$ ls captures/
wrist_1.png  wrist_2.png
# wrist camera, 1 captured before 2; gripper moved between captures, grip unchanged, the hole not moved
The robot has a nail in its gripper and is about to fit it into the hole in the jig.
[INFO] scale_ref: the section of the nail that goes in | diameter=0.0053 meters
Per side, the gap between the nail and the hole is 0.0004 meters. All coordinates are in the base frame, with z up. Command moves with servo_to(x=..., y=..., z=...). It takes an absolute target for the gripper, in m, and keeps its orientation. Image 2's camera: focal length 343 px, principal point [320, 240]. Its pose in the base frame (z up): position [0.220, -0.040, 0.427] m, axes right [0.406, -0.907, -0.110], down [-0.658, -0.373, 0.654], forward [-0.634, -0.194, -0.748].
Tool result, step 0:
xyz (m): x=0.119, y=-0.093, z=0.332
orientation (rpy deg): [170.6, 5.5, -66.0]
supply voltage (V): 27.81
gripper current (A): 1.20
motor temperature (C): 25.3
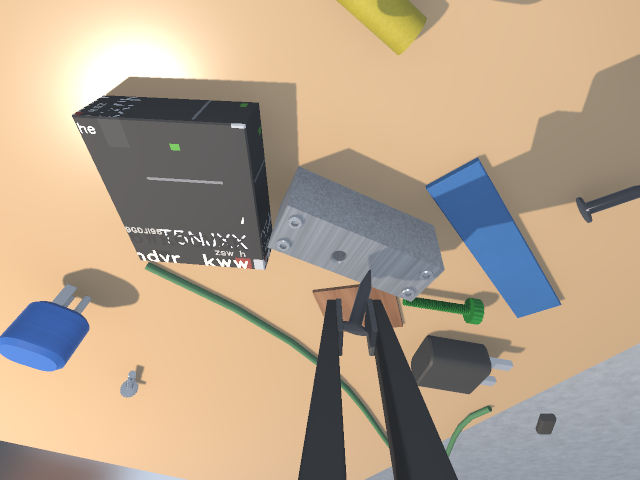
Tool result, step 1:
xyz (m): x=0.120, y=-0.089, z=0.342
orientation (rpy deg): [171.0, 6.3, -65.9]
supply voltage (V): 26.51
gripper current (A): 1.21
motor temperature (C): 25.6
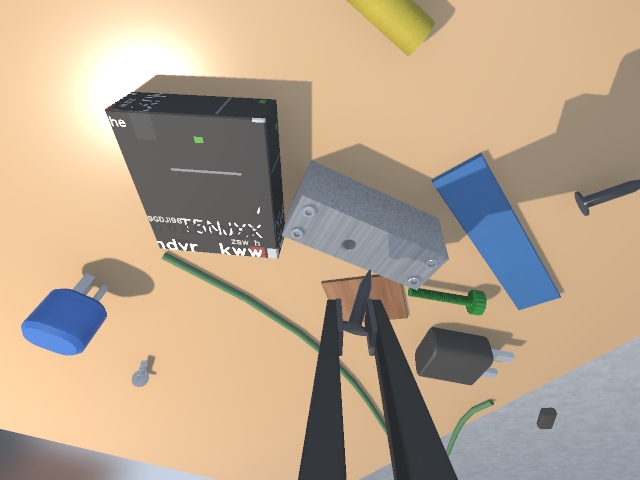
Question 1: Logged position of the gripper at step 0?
x=0.119, y=-0.093, z=0.332

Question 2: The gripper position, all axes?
x=0.120, y=-0.089, z=0.342
